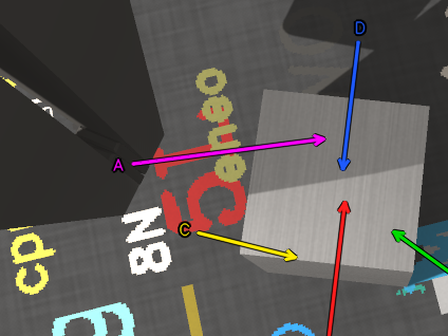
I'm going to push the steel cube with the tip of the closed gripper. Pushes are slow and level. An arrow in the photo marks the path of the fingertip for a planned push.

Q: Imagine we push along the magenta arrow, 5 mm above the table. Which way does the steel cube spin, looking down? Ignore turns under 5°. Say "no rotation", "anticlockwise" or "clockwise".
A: clockwise
